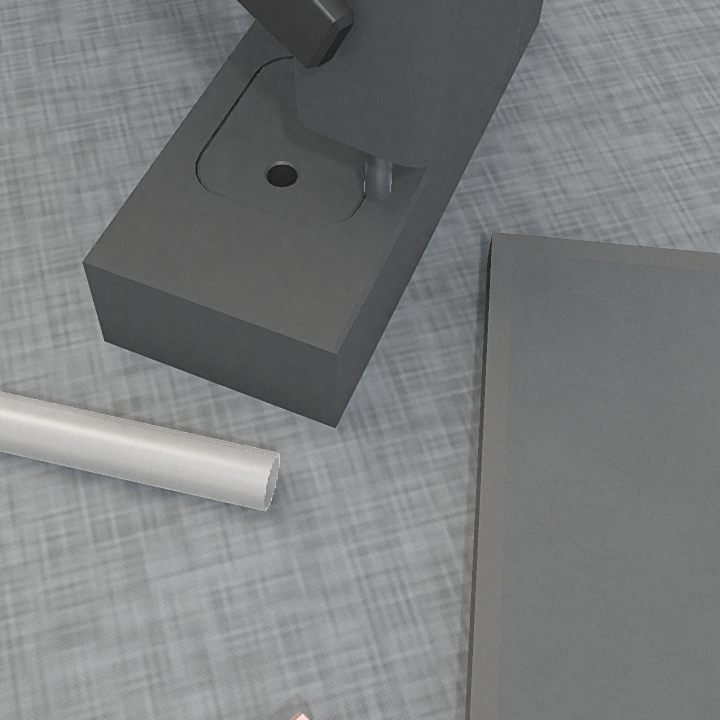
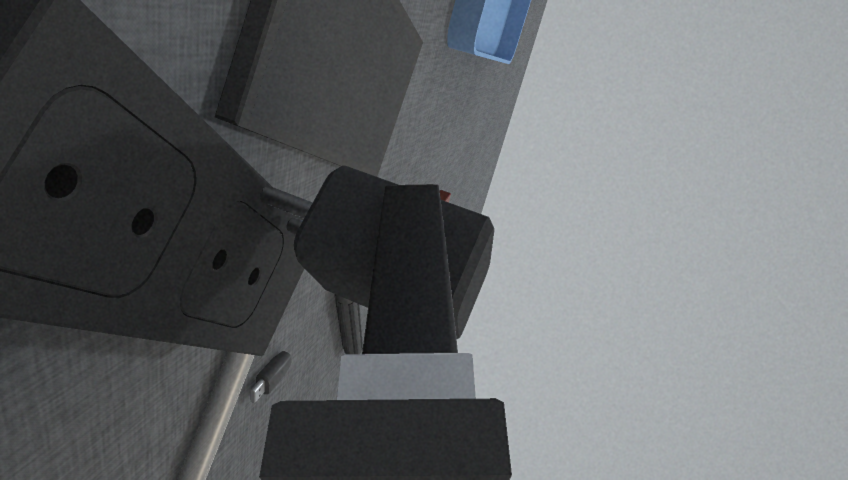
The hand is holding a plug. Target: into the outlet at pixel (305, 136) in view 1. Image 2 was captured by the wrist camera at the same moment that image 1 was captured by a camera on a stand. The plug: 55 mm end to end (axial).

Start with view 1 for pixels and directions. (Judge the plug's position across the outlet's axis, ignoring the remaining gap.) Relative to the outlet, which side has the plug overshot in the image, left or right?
Right
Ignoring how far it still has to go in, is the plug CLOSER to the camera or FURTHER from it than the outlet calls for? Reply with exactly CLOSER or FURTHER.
CLOSER
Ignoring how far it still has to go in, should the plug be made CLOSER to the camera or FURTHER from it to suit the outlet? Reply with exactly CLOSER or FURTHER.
FURTHER
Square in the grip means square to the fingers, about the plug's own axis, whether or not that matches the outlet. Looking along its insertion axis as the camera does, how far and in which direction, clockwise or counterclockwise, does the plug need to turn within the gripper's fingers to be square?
It needs to turn 17° clockwise in the fingers.
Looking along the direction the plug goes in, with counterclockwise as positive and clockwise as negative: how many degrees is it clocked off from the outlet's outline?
-5°
